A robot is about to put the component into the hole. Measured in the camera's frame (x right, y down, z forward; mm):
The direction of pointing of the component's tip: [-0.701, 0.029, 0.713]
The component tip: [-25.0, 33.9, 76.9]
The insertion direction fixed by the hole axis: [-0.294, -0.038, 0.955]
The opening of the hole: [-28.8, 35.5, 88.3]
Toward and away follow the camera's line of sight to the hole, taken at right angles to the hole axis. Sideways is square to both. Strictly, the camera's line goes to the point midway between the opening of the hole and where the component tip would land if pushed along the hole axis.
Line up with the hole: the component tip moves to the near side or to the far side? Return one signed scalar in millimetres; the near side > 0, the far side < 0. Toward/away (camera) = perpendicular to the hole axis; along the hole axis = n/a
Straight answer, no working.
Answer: -2.1
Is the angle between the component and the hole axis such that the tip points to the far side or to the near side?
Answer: Far side
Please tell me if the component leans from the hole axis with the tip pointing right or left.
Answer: Left
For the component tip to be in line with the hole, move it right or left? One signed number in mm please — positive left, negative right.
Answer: 0.2
